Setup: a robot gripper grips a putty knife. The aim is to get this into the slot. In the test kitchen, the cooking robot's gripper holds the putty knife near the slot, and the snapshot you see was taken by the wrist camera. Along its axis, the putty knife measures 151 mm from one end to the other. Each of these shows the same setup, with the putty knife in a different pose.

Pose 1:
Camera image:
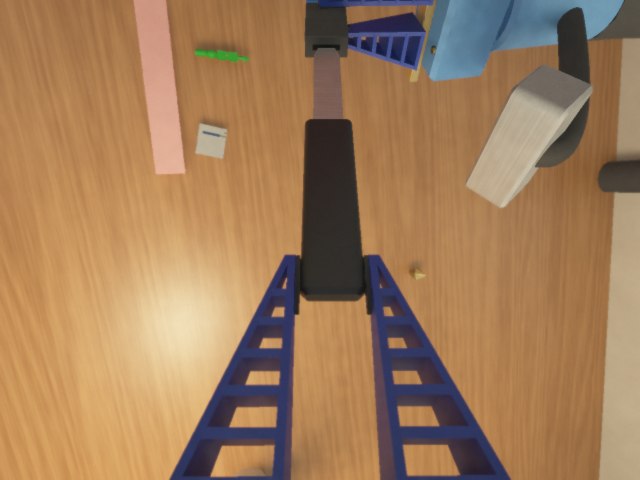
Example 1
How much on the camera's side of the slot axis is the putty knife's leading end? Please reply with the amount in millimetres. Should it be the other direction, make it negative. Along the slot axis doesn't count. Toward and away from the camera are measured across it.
0.0
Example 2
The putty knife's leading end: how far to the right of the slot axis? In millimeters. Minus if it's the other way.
0.0
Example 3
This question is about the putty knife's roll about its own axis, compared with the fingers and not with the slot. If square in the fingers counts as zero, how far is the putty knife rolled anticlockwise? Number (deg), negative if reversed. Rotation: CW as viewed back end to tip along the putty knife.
0
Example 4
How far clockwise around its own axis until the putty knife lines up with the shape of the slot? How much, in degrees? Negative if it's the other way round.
0
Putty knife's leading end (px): (326,48)
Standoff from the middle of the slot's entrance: 1.6 mm

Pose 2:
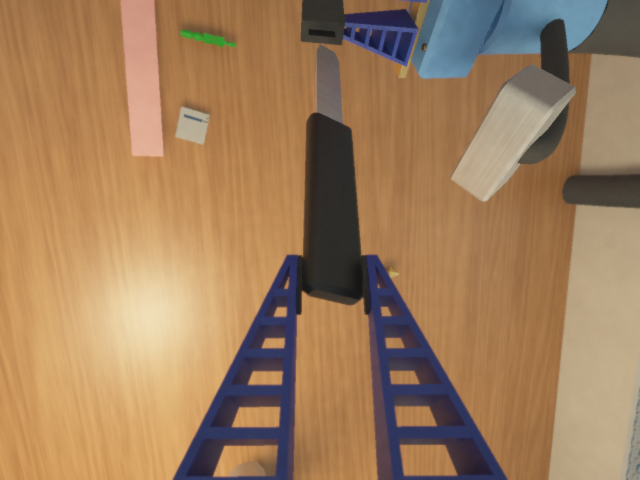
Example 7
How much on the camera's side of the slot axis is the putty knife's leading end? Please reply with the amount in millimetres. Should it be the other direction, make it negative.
-4.1
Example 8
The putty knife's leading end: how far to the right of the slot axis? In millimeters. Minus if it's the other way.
2.6
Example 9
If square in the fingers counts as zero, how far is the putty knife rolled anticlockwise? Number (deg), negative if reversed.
-30
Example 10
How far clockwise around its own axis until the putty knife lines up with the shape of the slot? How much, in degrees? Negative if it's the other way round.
-24
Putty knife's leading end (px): (327,48)
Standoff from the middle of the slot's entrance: 8.9 mm

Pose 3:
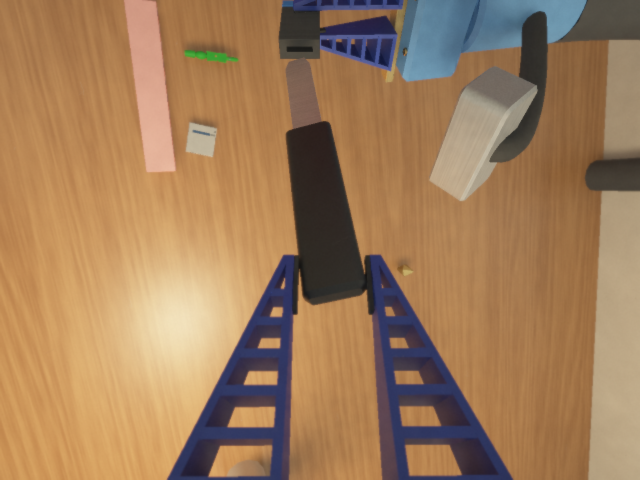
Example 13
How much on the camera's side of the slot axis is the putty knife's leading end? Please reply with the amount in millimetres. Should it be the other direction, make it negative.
0.5
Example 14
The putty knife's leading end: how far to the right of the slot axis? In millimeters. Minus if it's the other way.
-1.5
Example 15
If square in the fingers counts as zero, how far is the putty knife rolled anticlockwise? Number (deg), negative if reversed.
12
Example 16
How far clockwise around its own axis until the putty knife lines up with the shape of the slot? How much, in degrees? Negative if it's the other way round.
12
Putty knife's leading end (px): (296,60)
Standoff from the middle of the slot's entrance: 12.7 mm

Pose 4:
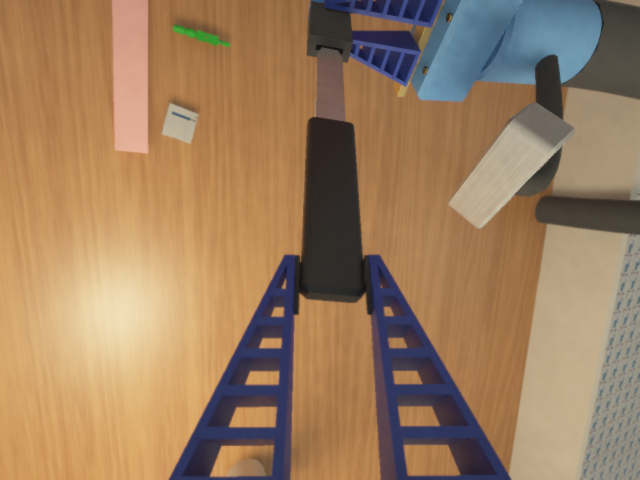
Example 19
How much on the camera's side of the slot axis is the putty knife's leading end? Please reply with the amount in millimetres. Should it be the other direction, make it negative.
0.1
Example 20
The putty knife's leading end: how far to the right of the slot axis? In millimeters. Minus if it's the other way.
0.0
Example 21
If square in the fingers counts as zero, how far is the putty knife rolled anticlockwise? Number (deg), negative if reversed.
-10
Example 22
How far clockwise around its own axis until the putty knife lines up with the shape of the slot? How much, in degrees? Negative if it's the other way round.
0
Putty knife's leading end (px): (329,49)
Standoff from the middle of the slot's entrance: 0.4 mm

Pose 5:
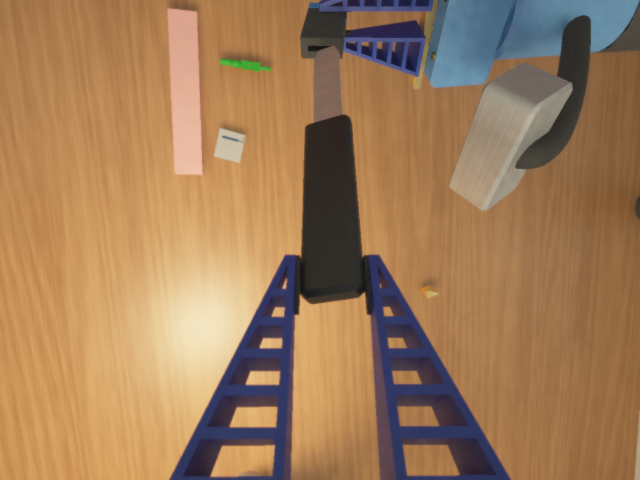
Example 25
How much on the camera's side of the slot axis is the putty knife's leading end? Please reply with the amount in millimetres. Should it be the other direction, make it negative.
3.9
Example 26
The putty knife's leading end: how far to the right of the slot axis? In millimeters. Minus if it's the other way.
2.8
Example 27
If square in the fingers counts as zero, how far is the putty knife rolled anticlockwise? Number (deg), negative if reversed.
19
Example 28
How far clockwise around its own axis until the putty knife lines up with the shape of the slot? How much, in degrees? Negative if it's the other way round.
17
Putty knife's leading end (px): (326,48)
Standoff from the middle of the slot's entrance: 6.8 mm

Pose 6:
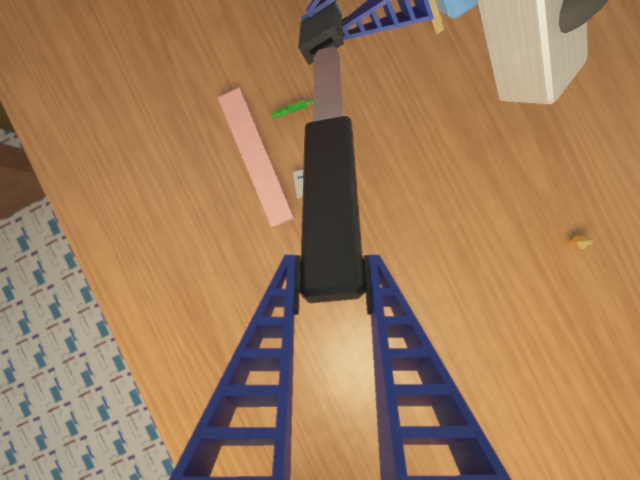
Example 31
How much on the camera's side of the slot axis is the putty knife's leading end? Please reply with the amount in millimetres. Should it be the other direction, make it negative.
3.3
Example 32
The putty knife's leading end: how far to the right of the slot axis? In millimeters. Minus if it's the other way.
3.2
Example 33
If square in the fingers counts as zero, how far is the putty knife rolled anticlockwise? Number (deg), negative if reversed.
13
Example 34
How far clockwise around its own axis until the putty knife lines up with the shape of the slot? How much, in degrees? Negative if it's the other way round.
-18
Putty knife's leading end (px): (326,48)
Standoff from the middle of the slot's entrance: 11.0 mm

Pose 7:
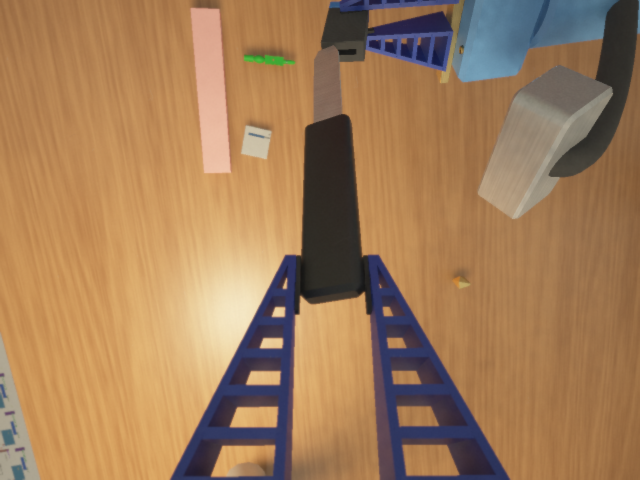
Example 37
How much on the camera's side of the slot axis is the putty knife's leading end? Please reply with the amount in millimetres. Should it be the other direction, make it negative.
0.7
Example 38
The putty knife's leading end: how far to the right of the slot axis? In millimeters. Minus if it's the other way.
-9.5
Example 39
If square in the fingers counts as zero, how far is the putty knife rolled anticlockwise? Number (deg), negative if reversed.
22
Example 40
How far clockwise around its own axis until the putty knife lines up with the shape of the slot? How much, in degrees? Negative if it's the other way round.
15
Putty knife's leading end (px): (326,48)
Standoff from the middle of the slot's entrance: 1.7 mm

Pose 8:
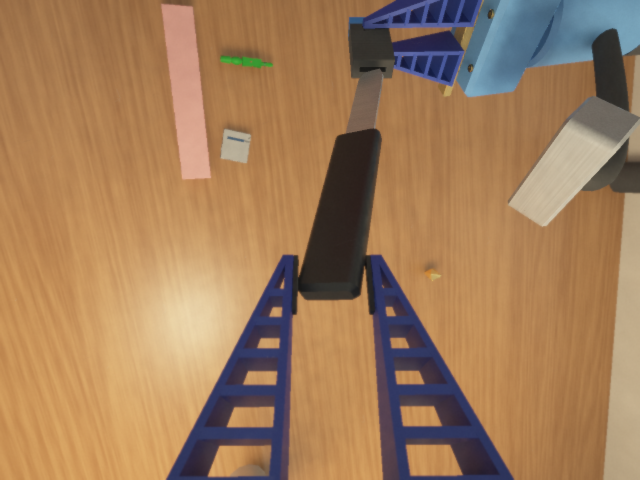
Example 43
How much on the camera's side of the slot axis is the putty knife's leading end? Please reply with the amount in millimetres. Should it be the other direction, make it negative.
0.1
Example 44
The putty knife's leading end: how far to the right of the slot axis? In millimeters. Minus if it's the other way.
-0.5
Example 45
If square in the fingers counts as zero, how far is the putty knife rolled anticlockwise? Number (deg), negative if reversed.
20
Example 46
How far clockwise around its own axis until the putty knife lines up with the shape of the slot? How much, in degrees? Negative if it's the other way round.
21
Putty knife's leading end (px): (372,71)
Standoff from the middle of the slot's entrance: 1.9 mm
